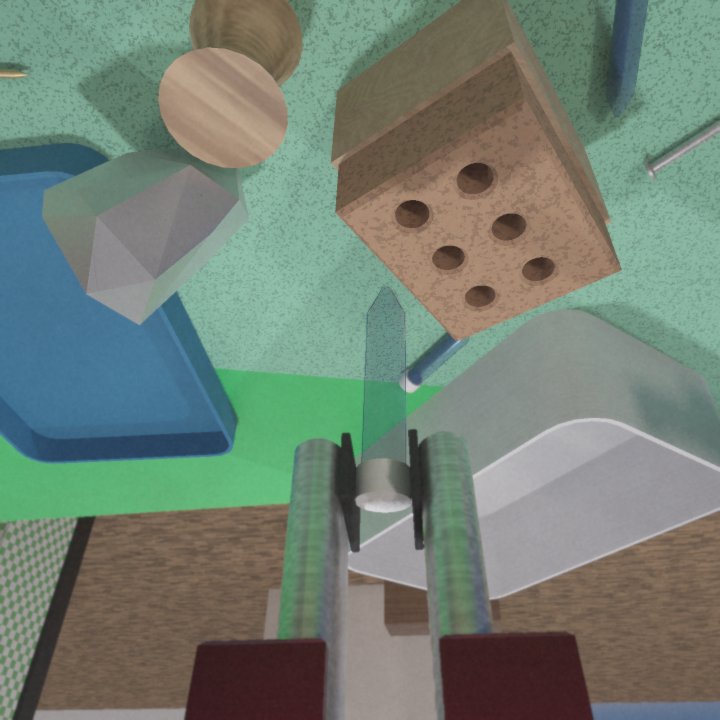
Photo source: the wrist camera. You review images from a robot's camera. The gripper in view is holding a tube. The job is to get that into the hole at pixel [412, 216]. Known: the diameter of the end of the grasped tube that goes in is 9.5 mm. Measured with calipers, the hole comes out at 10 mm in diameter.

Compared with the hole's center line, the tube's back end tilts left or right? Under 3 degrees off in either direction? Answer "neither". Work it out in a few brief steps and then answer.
Tip at (386, 288)
50 mm back along its center line: (383, 474)
If it were straight, that would be at (387, 464)
The difference has a component of 5.1 px left
At about 4.91 px/mm, that's 5.1 / 4.91 = 1.0 mm
Its back end leans asin(1.0 / 50) = 1° that way, so its tip points right
=> neither
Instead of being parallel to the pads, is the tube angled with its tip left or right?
Right
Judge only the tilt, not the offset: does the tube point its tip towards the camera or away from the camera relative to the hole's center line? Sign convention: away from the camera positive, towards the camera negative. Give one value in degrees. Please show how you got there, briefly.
Tip at (386, 288)
50 mm back along its center line: (383, 474)
If it were straight, that would be at (387, 464)
The difference has a component of 10.8 px away from the camera
At about 2.45 px/mm, that's 10.8 / 2.45 = 4.4 mm
Its back end leans asin(4.4 / 50) = 5° that way, so its tip points towards the camera
=> -5
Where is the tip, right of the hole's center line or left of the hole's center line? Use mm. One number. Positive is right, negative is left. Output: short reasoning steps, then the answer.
Tip at (386, 288), hole at (412, 216)
Gap along the axis ≈ 32.3 mm
Pushed straight in, it lands at (385, 209)
Its miss has a component of 26.3 px left
Scale that way ≈ 3.51 px/mm
Offset = 26.3 / 3.51 = 7.5 mm
=> -7.5
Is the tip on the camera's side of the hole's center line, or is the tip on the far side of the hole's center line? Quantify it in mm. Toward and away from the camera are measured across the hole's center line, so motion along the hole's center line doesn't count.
3.2 mm to the camera's side
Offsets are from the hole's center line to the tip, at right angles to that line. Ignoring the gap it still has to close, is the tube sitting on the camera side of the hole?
Yes
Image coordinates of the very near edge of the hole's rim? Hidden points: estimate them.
(412, 202)
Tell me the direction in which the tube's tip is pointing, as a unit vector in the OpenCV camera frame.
[0.04, -0.83, 0.56]
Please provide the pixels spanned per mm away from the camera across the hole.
2.8
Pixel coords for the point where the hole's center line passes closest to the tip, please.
(416, 296)
